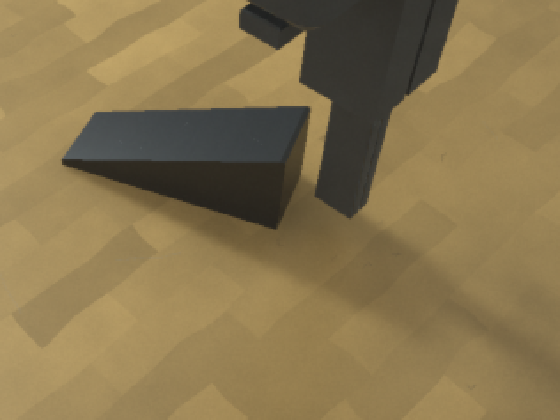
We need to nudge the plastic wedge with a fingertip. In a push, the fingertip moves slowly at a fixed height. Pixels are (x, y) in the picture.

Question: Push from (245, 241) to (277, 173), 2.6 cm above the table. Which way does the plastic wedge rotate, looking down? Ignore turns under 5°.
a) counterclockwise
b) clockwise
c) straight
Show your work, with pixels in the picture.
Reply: In the picture, it goes mostly up.
The center of mass is at (210, 157). Projected to the push's height, it's at (211, 131).
The push's line passes right of the center of mass.
Pushing up, right of the center of mass, turns it counterclockwise.
Answer: a
